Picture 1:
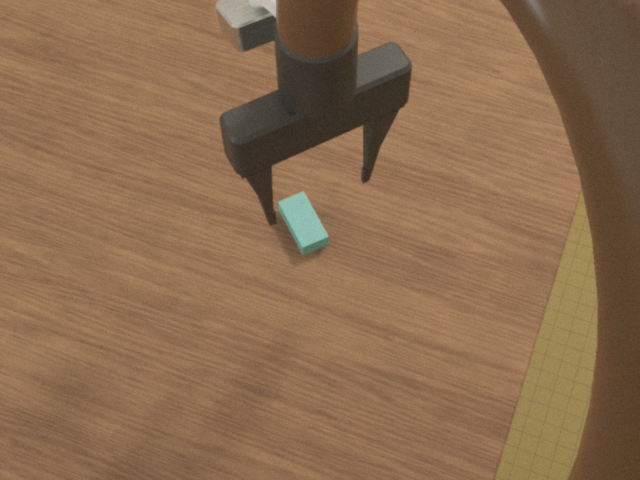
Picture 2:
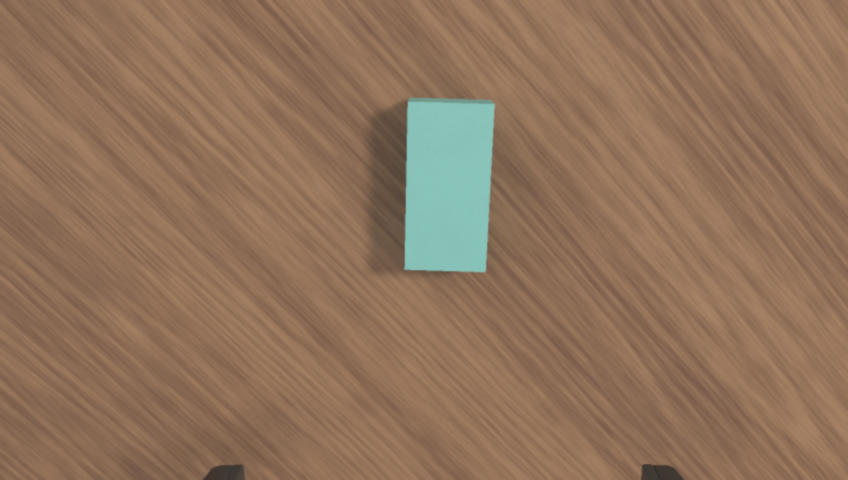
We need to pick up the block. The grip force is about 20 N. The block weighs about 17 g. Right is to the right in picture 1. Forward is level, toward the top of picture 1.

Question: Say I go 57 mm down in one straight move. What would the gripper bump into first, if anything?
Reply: Nothing
